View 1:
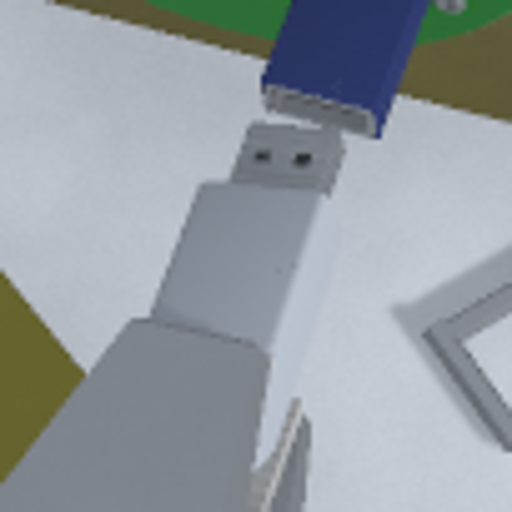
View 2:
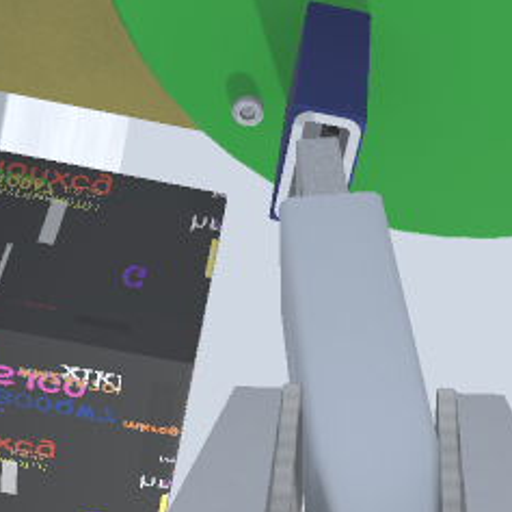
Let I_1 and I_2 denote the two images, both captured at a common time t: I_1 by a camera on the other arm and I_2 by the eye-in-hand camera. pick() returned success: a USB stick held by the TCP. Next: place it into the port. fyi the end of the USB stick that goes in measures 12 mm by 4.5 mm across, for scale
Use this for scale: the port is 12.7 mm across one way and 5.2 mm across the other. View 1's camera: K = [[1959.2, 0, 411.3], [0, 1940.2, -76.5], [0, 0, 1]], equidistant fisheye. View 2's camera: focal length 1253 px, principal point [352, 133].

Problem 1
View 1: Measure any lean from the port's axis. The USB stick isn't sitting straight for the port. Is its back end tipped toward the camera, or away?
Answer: Toward

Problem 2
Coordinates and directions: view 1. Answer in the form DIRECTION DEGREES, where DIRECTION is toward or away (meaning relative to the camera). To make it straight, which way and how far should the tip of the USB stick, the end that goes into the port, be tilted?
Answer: toward 10.9

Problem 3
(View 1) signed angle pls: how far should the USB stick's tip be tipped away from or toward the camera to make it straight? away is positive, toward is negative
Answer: -10.9°

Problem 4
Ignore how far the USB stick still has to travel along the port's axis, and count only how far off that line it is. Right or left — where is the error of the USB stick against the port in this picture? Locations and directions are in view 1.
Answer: Left

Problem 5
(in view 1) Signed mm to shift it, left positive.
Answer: -1.4 mm

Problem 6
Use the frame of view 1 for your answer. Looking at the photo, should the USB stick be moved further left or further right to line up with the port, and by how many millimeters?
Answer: Further right, 1.4 mm

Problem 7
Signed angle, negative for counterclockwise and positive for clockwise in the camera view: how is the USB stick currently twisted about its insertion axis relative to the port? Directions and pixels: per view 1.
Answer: -11.3°
